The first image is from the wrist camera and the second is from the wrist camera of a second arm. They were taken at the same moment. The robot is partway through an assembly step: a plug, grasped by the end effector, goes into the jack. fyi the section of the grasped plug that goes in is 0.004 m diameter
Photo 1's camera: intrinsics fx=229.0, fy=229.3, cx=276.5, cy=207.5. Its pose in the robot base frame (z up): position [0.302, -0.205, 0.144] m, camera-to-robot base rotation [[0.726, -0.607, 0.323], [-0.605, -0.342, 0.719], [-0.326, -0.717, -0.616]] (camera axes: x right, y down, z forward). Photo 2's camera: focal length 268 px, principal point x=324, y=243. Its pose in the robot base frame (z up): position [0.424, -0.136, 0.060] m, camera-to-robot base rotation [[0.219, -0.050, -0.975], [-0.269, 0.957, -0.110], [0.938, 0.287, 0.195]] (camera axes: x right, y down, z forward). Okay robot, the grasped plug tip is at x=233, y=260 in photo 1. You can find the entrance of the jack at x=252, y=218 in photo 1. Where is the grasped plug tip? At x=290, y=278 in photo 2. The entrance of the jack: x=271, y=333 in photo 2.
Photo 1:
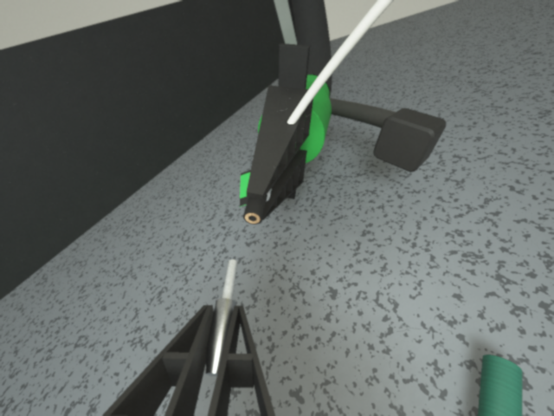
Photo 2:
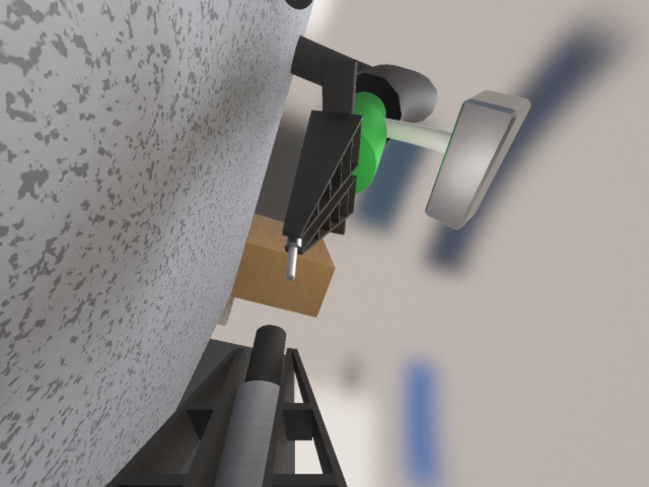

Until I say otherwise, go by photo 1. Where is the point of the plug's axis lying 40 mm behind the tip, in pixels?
x=214, y=374

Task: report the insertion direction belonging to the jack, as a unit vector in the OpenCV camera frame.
[0.12, -0.69, 0.71]

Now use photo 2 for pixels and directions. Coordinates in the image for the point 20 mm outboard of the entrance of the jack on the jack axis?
x=279, y=289

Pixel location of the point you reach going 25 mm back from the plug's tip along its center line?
x=294, y=238

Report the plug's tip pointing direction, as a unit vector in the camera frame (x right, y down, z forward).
[0.01, 0.70, -0.72]

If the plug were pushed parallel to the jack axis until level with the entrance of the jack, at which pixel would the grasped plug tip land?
x=281, y=337

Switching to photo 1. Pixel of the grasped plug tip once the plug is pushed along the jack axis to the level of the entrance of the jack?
x=247, y=213

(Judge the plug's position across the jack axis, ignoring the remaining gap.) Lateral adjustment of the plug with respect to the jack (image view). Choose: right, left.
Right

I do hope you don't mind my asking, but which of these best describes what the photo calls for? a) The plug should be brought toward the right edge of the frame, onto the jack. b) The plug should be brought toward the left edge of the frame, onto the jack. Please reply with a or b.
a

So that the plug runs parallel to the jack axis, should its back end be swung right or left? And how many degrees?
Left, 6°

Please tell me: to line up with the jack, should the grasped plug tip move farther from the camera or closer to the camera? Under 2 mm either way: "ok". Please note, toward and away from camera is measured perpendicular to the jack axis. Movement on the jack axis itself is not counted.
Farther

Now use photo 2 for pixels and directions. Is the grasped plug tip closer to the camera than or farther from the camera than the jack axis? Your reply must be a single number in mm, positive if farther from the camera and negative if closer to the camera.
2

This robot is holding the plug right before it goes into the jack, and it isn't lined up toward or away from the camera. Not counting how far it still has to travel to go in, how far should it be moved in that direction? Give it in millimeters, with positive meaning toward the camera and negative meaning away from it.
+2 mm
